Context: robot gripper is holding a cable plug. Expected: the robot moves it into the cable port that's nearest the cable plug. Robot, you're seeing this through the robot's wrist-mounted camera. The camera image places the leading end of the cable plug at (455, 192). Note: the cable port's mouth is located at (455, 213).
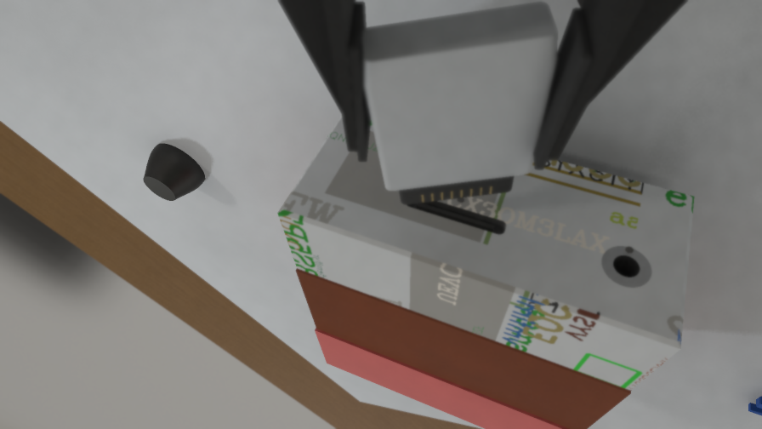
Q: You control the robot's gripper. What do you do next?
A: Swing the cable plug's tail end 3.7 degrees right and 6.1 degrees away from the camera, pivoting on its leading end. Twist it 26.3 degrees clockwise, as seen from its tail end. Shift the cable plug 0.7 mm right and 3.0 mm away from the camera. Then slide it straight in.
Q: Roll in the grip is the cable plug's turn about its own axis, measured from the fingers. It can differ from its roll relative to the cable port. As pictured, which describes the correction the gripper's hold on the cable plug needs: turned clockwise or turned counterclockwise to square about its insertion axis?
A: It needs to be turned clockwise.
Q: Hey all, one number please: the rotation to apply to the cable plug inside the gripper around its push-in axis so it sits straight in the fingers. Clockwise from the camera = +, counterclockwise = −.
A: 7.8°
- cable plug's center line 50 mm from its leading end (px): (456, 35)
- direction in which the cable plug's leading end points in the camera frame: [0.12, 0.49, 0.86]
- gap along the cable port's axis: 13.6 mm
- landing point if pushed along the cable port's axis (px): (451, 222)
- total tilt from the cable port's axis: 7.2 degrees
